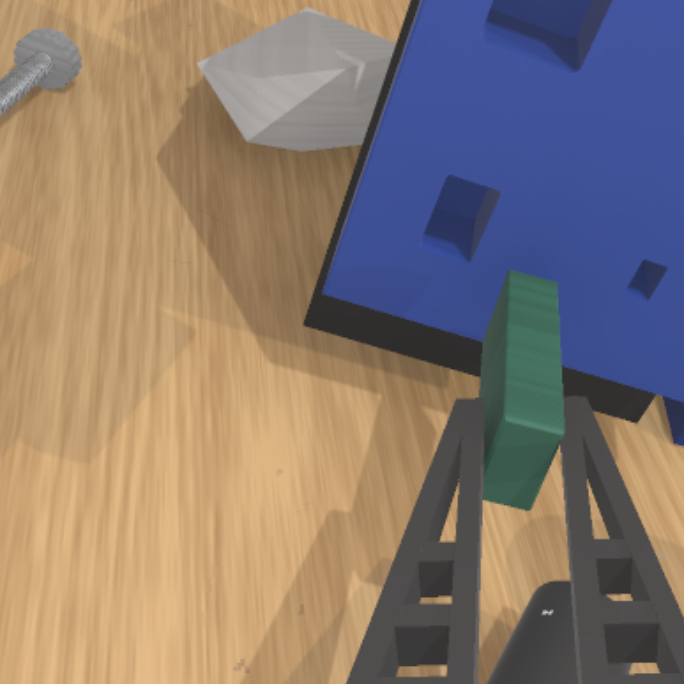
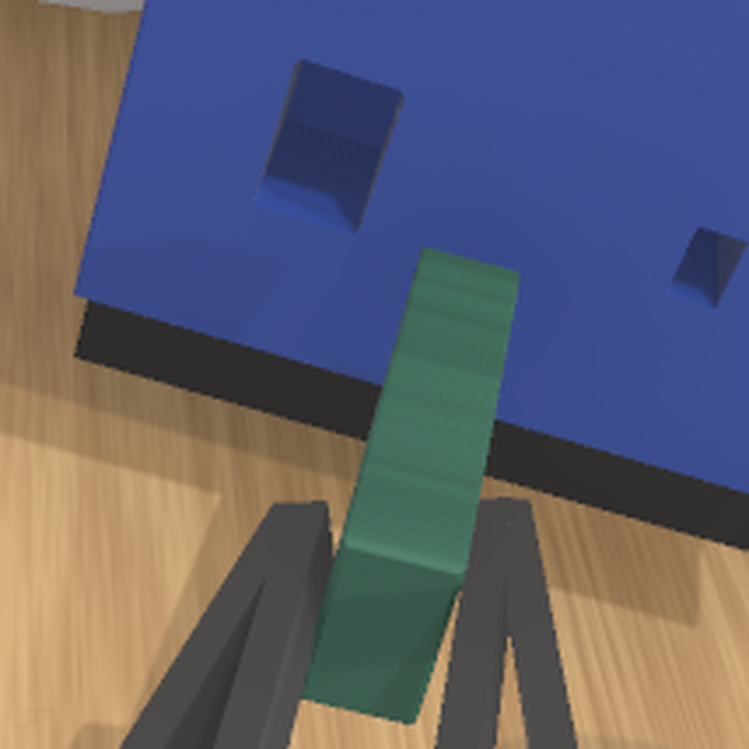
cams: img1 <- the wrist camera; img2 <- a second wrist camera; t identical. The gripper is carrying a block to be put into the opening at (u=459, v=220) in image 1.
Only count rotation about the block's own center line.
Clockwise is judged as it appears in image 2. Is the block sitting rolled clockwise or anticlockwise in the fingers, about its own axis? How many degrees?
Clockwise, 18°

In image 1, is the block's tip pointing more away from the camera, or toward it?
Away

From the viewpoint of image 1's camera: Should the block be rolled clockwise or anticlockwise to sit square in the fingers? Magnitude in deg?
Anticlockwise, 18°

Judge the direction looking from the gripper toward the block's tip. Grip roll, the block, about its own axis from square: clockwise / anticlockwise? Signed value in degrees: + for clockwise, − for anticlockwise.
18

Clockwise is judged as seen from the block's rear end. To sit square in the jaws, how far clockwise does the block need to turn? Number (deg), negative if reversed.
-18
